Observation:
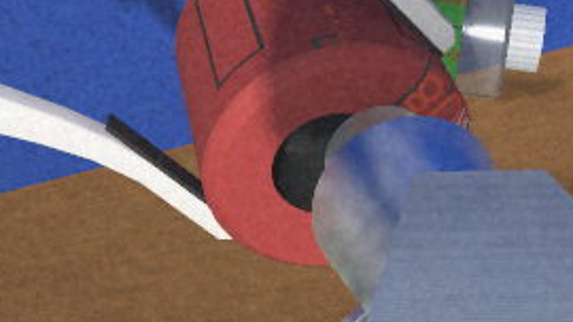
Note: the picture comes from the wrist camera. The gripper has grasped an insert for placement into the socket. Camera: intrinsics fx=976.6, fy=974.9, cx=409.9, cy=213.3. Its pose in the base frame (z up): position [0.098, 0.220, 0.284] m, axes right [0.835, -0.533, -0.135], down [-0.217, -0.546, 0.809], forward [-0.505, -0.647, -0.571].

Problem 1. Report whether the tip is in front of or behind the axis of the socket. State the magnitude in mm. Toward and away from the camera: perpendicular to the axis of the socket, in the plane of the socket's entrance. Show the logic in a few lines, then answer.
Tip at (379, 156), socket at (333, 165)
Gap along the axis ≈ 2.4 mm
Pushed straight in, it lands at (375, 147)
Its miss has a component of 1.2 px toward the viewer
Scale that way ≈ 5.24 px/mm
Offset = 1.2 / 5.24 = 0.2 mm
Final answer: 0.2 mm in front
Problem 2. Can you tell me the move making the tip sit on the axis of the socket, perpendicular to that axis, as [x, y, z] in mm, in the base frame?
[-5.6, 1.8, 3.0]
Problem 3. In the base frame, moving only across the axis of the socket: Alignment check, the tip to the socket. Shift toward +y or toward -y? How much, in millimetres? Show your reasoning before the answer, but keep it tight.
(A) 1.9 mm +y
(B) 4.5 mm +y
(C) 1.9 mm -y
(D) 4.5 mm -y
Move to the right ≈ -6.6 mm, along [0.84, -0.31, -0.45]
Move away from the viewer ≈ 0.2 mm, along [-0.29, -0.95, 0.11]
y: -6.6 × -0.31 + 0.2 × -0.95 = 1.9 mm
Final answer: A
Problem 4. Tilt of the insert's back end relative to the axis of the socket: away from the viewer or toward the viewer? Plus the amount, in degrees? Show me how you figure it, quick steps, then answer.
If it were straight, the insert would be seen about 41° from end-on
It's seen about 29° from end-on
Its back end leans 41 - 29 = 12° toward the viewer, so its tip points away from the viewer
Final answer: 12° toward
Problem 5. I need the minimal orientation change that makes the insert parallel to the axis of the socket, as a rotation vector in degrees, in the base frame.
[9, -6, -5]
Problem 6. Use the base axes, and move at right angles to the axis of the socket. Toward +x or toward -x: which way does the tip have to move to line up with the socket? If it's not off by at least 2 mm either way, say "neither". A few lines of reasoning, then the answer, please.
Move to the right ≈ -6.6 mm, along [0.84, -0.31, -0.45]
Move away from the viewer ≈ 0.2 mm, along [-0.29, -0.95, 0.11]
x: -6.6 × 0.84 + 0.2 × -0.29 = -5.6 mm
Final answer: -x
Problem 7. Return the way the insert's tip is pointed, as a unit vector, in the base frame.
[-0.54, -0.15, -0.83]
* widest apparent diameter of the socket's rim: 126 px
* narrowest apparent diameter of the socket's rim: 96 px
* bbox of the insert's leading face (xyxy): [326, 106, 431, 204]
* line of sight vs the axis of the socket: 40°
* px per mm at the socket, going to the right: 6.8
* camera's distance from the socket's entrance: 14.4 cm
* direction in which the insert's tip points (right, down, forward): [-0.26, -0.47, 0.84]
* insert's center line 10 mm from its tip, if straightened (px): (398, 200)
